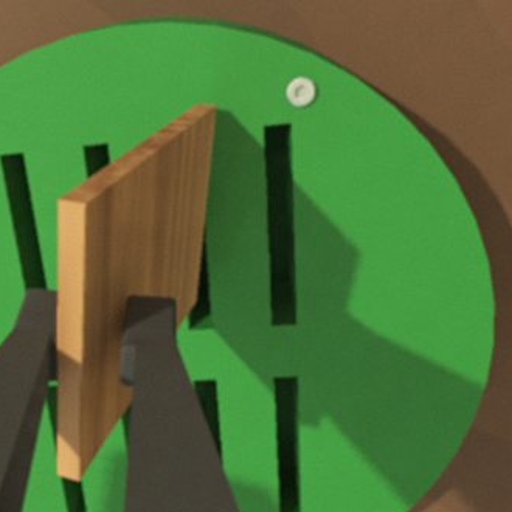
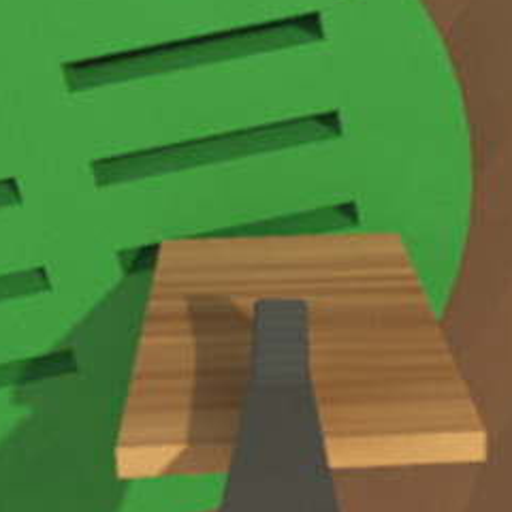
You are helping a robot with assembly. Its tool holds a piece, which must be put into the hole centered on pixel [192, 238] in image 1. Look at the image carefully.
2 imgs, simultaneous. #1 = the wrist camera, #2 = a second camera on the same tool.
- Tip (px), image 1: x=197, y=208
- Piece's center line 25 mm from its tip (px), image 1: x=166, y=243
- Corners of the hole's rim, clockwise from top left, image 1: x=170, y=136, x=197, y=133, x=212, y=329, x=188, y=330
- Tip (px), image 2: x=280, y=246
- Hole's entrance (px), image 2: x=238, y=239
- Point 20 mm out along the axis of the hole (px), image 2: x=243, y=296
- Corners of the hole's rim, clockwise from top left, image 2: x=116, y=251, x=354, y=201, x=359, y=226, x=123, y=276
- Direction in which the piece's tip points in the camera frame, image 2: [-0.06, -0.18, 0.98]
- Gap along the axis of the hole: 3.0 mm
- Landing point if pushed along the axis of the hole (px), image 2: x=279, y=238
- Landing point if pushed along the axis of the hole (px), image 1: x=197, y=204
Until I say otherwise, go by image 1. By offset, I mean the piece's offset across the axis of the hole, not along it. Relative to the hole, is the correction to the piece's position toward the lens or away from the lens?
Away from the lens
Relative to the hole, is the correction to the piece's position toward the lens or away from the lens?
Away from the lens
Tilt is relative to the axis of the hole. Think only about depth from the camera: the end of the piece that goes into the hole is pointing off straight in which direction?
Toward the camera
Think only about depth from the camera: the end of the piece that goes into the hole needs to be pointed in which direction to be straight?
Away from the camera
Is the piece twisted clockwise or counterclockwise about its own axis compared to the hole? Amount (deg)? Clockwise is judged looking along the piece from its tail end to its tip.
10° clockwise
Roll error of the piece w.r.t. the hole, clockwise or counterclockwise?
Clockwise
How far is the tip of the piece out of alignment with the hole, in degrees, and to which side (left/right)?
11 degrees, right
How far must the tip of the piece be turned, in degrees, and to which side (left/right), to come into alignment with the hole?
11 degrees, left
